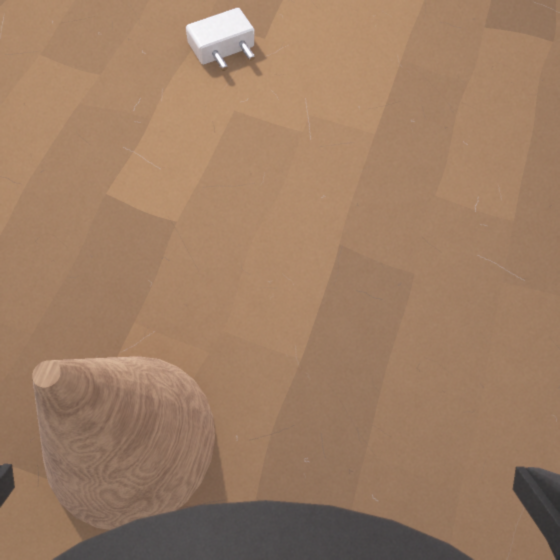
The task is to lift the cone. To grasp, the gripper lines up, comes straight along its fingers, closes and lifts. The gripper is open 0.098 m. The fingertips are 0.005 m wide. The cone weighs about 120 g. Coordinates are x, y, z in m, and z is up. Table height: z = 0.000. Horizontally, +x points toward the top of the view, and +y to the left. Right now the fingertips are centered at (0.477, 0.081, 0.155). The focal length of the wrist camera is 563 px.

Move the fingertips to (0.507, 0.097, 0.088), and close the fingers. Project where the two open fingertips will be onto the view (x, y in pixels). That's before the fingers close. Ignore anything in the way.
(65, 401) and (365, 403)

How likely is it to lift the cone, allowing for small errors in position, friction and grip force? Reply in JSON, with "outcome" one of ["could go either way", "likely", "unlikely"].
{"outcome": "unlikely"}

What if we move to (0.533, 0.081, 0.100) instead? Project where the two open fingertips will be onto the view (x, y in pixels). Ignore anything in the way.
(116, 314) and (416, 317)
